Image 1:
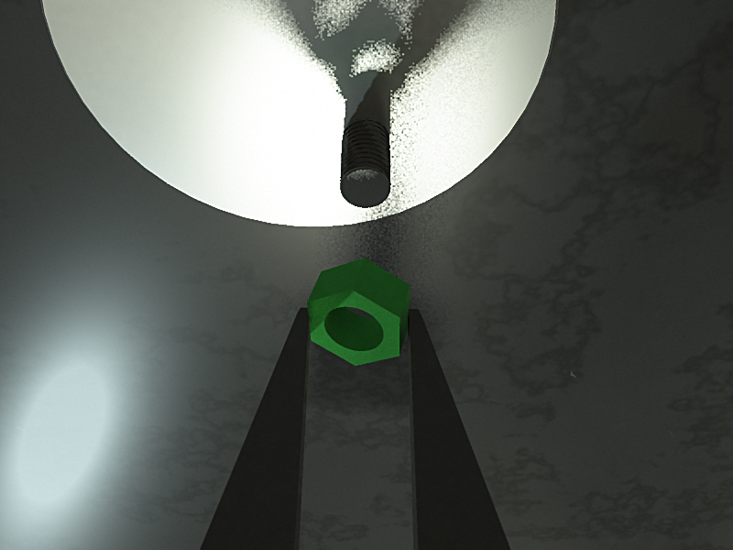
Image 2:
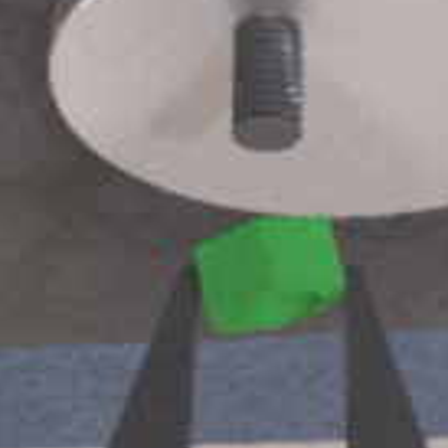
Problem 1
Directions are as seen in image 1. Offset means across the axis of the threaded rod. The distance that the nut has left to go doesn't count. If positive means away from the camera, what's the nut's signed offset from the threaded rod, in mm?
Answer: +9.4 mm
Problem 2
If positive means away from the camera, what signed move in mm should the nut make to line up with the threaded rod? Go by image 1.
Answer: -9.4 mm
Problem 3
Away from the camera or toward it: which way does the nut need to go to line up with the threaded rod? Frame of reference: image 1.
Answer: toward
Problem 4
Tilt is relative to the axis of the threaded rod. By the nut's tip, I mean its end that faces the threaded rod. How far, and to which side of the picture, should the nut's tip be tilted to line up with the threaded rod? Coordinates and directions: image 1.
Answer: 14° to the left
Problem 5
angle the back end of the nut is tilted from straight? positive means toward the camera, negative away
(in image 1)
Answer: +2°
